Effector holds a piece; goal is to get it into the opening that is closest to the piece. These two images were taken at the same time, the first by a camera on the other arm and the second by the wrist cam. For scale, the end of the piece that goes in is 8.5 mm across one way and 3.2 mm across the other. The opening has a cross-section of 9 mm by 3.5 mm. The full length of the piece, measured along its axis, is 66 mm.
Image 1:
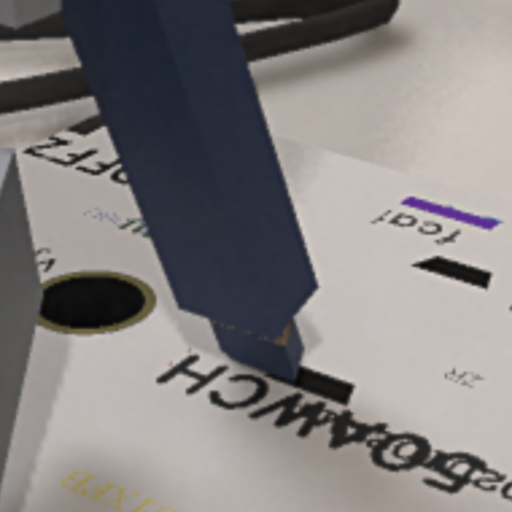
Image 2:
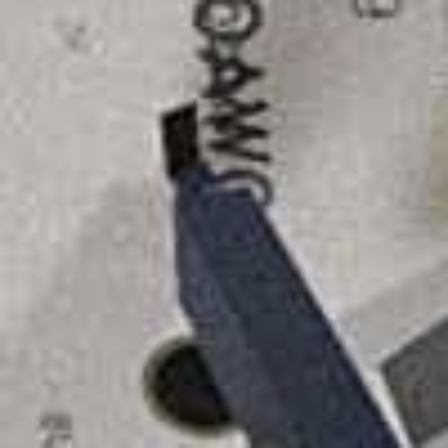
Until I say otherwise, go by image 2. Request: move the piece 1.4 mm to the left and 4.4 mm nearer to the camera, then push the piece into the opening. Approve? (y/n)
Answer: No. Tilt the piece's rear end 20° to the left, pivoting on its leading end. Roll it 3° anticlockwise, as seen from its rear end. Then make that move, and slide it straight in.
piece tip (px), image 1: (271, 361)
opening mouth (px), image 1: (315, 382)
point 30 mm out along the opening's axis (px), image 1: (320, 68)
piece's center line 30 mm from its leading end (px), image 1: (178, 104)
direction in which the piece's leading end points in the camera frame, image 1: [0.20, 0.71, 0.67]
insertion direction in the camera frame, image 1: [-0.03, 0.88, 0.47]
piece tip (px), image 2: (187, 196)
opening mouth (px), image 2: (181, 146)
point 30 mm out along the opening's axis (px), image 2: (148, 328)
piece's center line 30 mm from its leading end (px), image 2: (289, 386)
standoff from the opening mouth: 0.8 mm
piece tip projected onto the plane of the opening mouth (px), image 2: (188, 192)
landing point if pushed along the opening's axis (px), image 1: (271, 368)
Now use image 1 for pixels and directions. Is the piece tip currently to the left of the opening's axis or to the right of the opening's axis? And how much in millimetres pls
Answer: left, 4.0 mm
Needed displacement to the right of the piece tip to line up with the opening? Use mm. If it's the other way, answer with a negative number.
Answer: +4.0
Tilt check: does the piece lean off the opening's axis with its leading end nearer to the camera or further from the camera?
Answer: further
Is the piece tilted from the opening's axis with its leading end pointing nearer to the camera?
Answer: no
